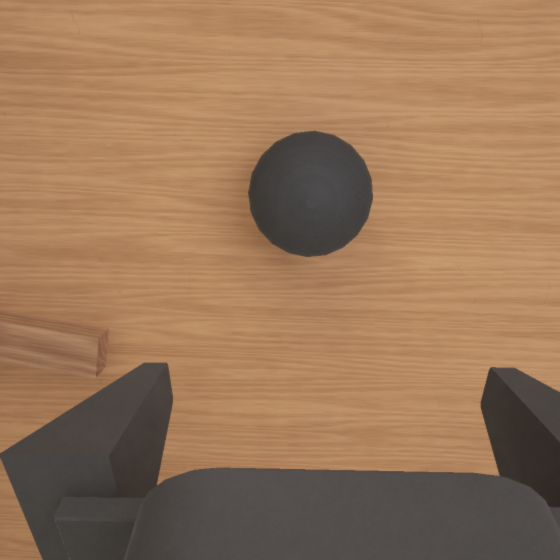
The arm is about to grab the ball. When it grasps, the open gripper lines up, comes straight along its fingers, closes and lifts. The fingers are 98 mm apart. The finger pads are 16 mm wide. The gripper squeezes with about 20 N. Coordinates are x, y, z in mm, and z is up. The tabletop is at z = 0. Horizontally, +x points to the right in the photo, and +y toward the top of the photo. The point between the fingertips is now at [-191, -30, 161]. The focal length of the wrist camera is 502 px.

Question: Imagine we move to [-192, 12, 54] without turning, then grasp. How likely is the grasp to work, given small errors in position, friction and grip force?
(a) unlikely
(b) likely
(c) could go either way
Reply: a

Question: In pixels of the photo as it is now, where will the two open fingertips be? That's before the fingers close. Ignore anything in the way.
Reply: [215, 208] and [412, 209]

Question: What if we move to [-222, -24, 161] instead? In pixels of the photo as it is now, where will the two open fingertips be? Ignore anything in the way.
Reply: [70, 364] and [383, 368]
